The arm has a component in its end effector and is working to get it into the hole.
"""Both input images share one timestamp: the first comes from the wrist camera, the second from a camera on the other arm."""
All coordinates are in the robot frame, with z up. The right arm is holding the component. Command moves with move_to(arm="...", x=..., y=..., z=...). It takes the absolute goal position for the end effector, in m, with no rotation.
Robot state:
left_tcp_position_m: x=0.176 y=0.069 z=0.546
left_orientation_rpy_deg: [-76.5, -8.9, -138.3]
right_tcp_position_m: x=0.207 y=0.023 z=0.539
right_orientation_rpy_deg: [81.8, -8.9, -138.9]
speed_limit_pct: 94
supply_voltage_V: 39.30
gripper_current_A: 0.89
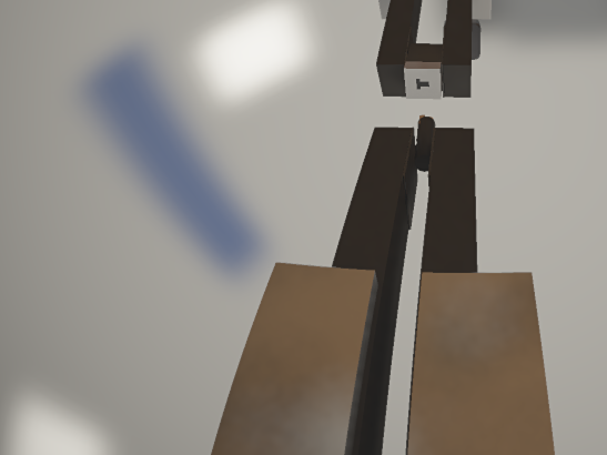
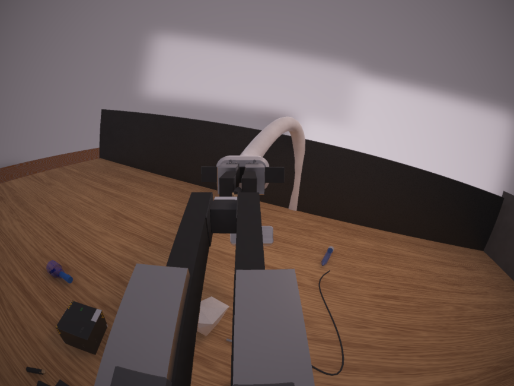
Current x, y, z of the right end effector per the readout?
x=0.207 y=0.023 z=0.539

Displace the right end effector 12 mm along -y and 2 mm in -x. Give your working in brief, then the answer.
Now at x=0.207 y=0.023 z=0.539
Move by x=-0.002 y=-0.012 z=0.000
x: 0.207 - 0.002 = 0.205
y: 0.023 - 0.012 = 0.011
z: 0.539 + 0.000 = 0.539
Answer: move_to(arm="right", x=0.205, y=0.011, z=0.539)

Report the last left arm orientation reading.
[-76.5, -8.9, -138.3]
